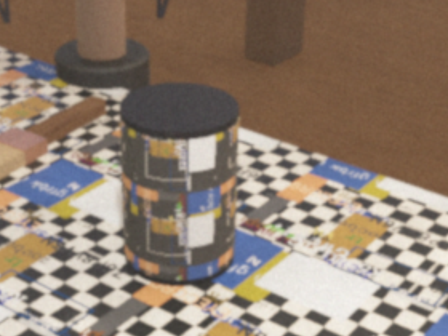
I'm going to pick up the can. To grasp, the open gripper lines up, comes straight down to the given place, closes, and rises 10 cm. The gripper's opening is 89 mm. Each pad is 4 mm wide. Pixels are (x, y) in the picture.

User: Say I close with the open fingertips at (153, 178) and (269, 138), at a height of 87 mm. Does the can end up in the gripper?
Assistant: No
